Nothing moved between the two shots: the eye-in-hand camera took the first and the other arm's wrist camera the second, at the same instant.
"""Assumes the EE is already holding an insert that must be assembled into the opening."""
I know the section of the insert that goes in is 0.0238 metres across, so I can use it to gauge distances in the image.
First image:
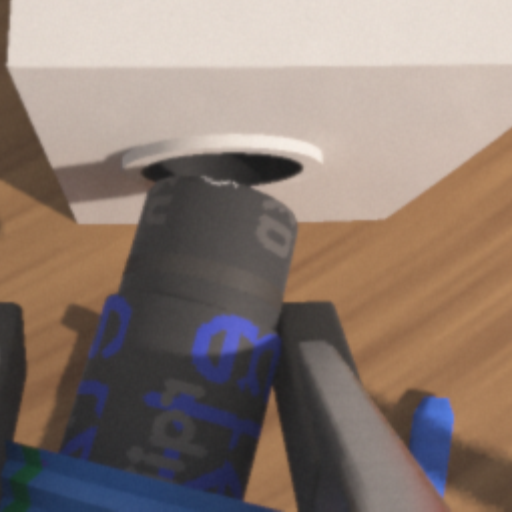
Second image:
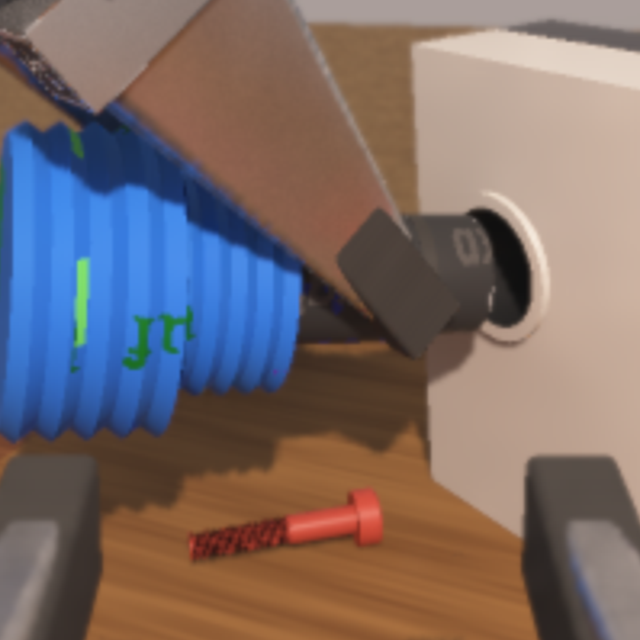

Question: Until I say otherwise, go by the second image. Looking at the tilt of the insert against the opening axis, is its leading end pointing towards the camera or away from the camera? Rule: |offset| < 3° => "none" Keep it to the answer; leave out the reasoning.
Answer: Towards

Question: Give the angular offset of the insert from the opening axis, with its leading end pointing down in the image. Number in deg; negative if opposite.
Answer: +14

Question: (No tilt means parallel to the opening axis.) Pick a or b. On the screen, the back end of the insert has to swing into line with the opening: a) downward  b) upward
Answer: a

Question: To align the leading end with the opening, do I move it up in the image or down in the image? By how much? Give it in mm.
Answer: Down, 0.1 mm
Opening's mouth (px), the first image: x=222, y=172
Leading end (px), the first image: x=223, y=207
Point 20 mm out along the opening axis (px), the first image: x=224, y=300
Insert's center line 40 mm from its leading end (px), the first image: x=155, y=461
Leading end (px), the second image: x=470, y=273
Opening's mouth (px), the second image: x=491, y=267
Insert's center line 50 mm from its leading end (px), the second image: x=233, y=275
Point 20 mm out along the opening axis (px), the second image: x=414, y=290
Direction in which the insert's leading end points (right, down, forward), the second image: [0.95, 0.05, 0.30]
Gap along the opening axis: 5.7 mm
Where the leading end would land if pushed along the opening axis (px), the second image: x=491, y=266
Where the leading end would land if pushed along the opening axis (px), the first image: x=222, y=171
